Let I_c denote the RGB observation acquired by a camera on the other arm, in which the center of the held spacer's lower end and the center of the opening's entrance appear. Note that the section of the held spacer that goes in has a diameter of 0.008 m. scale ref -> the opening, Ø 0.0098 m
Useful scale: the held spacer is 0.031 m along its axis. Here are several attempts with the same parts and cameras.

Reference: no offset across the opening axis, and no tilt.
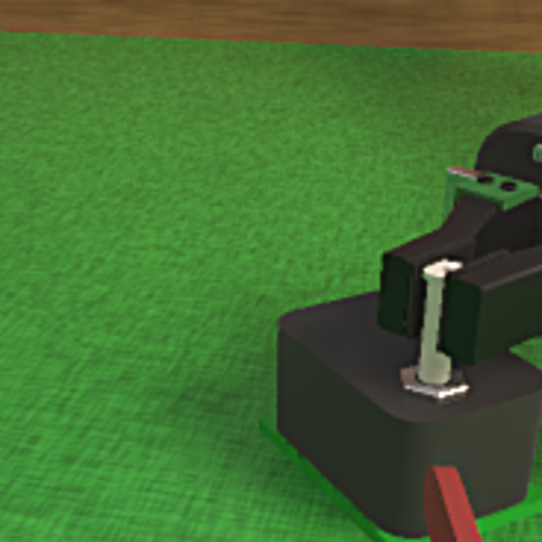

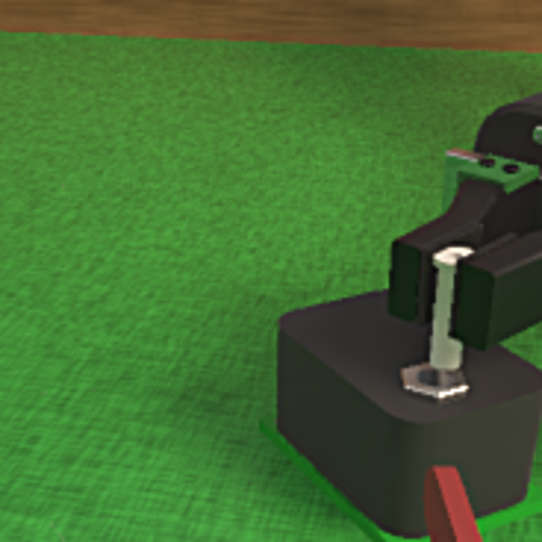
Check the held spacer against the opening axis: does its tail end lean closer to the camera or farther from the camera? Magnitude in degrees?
Closer, 1.6 degrees

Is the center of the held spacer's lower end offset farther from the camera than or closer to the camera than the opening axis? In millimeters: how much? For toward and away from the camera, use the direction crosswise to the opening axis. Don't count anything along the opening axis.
Farther, 4 mm

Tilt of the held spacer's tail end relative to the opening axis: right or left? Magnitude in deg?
Left, 0.7 degrees
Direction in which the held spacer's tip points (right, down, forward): [0.03, 0.85, 0.53]

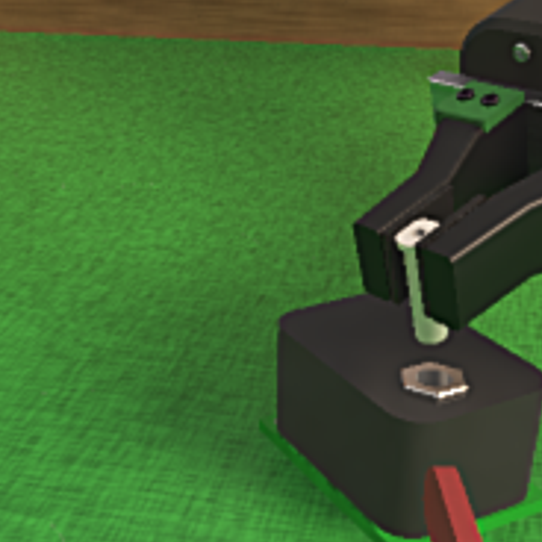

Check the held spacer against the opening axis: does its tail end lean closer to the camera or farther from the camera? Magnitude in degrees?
Closer, 13.9 degrees

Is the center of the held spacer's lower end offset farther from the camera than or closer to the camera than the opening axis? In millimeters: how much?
Closer, 2 mm

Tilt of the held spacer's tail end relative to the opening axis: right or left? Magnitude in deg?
Left, 10.1 degrees
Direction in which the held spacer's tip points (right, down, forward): [0.23, 0.72, 0.65]

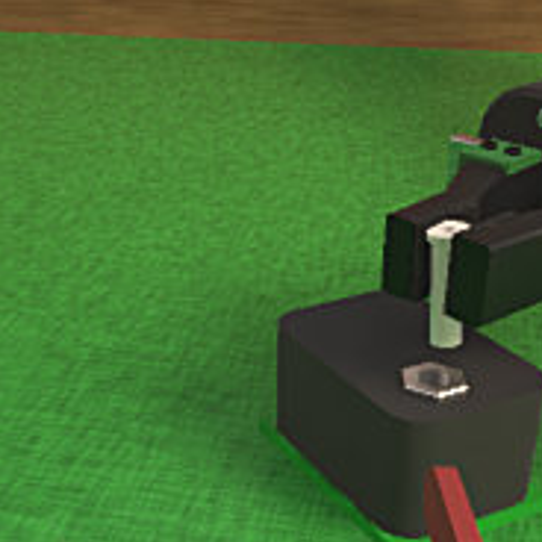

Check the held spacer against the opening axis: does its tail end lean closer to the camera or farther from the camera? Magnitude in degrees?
Closer, 1.8 degrees

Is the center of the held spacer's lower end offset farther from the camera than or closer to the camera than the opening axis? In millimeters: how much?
Farther, 2 mm

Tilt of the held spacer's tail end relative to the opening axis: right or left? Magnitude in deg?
Left, 4.1 degrees
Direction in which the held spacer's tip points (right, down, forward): [0.09, 0.85, 0.52]

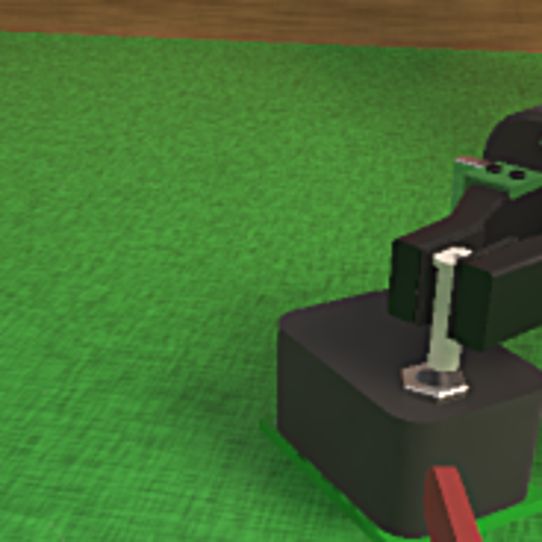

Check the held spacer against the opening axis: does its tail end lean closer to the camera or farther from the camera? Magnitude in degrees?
0.0 degrees

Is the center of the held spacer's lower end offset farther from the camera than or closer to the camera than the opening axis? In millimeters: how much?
Farther, 3 mm

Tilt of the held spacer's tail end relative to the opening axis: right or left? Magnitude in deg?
0.0 degrees
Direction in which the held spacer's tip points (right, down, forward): [0.01, 0.86, 0.51]

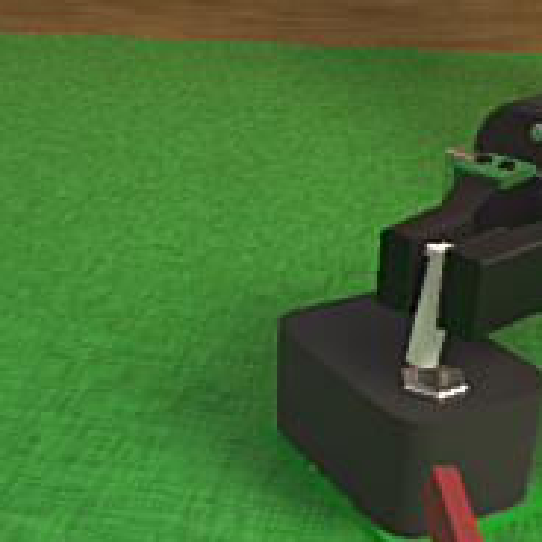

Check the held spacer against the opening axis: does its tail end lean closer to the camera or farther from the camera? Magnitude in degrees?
Farther, 8.6 degrees

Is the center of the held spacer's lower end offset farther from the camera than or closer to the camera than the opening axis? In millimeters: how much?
0 mm

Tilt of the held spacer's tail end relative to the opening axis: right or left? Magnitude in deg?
Right, 6.9 degrees
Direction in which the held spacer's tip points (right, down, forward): [-0.14, 0.91, 0.40]

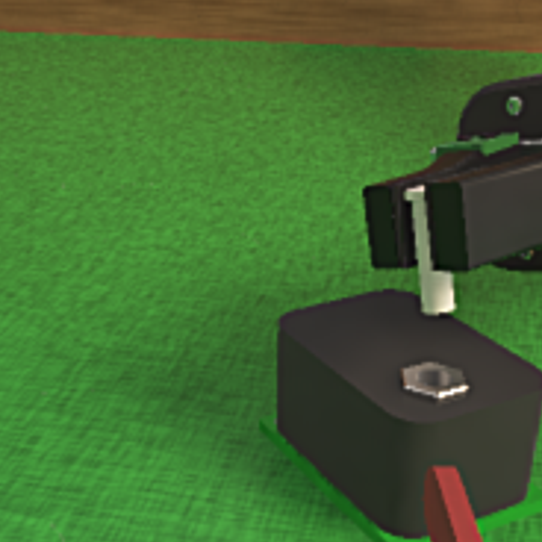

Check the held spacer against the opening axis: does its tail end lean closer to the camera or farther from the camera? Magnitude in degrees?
Farther, 10.9 degrees

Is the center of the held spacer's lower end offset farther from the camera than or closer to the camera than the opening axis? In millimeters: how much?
0 mm

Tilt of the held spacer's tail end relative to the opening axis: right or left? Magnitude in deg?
Left, 11.4 degrees
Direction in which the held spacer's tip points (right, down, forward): [0.16, 0.94, 0.30]

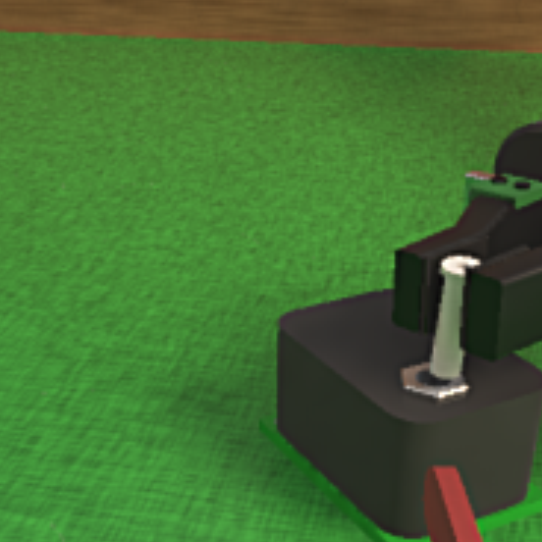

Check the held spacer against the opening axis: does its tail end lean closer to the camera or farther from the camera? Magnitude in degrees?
Closer, 2.1 degrees

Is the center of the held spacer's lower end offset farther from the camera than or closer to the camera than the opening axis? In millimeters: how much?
Farther, 4 mm

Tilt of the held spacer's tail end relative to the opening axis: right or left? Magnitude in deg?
Right, 3.1 degrees
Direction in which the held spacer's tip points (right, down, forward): [-0.03, 0.83, 0.55]
